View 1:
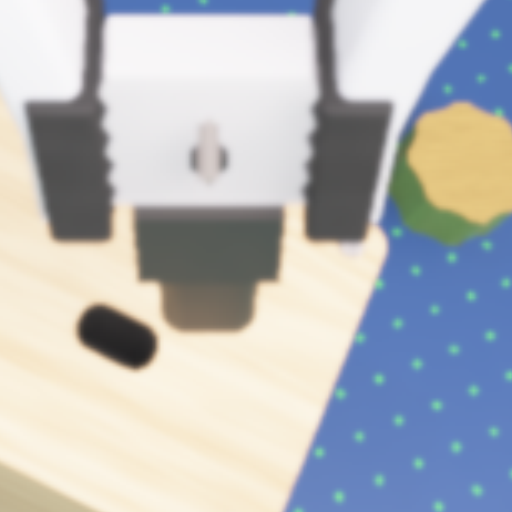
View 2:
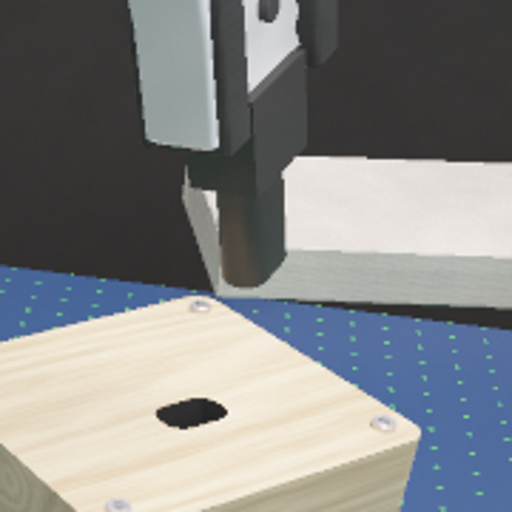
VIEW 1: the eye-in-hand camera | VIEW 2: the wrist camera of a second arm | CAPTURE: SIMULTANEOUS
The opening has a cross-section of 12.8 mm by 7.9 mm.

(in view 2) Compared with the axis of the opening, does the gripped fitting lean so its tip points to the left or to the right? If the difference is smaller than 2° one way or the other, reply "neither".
right
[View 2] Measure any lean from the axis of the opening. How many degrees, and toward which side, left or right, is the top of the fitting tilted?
12 degrees, left
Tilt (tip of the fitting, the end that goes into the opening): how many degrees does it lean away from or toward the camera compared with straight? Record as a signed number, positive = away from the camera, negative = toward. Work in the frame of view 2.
10°
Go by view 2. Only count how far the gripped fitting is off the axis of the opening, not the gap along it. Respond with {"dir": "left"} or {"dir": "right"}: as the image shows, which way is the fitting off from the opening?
{"dir": "right"}
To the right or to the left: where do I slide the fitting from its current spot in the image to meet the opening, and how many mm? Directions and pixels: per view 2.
To the left, 6.0 mm
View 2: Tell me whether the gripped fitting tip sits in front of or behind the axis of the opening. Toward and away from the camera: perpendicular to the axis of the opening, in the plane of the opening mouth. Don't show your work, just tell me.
behind
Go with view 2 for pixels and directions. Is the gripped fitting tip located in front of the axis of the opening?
no
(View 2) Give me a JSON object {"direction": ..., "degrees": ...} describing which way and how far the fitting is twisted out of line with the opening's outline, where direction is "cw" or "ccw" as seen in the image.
{"direction": "ccw", "degrees": 23}
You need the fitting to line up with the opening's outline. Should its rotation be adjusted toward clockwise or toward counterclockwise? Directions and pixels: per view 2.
It should be adjusted toward clockwise.
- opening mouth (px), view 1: (117, 336)
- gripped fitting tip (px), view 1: (208, 308)
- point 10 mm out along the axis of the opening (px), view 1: (130, 315)
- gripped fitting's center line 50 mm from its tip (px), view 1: (209, 84)
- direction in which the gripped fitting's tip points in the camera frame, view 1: [0.01, 0.51, 0.86]
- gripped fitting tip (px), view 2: (254, 267)
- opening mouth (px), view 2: (191, 413)
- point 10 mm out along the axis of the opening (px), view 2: (200, 360)
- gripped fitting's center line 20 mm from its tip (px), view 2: (248, 155)
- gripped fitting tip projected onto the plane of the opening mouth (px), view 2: (229, 402)
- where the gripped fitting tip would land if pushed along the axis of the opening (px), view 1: (168, 362)
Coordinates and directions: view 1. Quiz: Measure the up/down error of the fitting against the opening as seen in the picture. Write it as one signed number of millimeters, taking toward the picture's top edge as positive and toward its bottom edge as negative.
-3.4 mm
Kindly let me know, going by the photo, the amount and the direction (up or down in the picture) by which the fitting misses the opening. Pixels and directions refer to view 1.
Down, 3.4 mm
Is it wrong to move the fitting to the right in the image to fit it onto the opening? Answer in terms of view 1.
Yes
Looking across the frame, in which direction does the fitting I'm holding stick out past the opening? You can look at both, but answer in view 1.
To the right.
